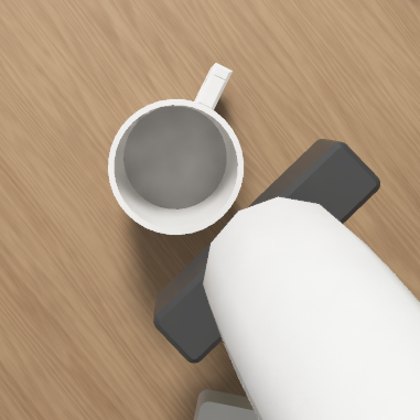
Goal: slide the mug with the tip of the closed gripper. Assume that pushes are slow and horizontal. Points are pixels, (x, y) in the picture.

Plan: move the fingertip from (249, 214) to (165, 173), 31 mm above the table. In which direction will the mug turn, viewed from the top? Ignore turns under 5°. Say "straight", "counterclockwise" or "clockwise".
clockwise
